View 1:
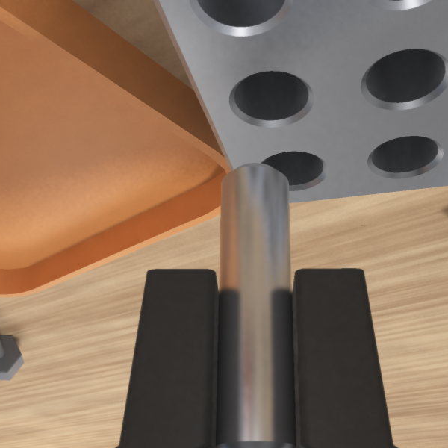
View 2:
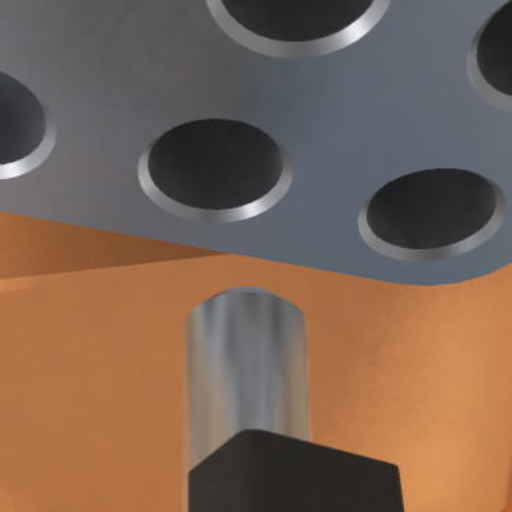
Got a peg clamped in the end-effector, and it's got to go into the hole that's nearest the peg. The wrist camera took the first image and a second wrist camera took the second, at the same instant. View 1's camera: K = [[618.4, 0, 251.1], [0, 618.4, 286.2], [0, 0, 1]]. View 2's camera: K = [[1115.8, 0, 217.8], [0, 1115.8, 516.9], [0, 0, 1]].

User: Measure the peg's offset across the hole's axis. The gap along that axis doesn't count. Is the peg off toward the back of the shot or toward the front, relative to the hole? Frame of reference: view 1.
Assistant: Toward the back
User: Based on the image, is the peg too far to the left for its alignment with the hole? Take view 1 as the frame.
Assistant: Yes
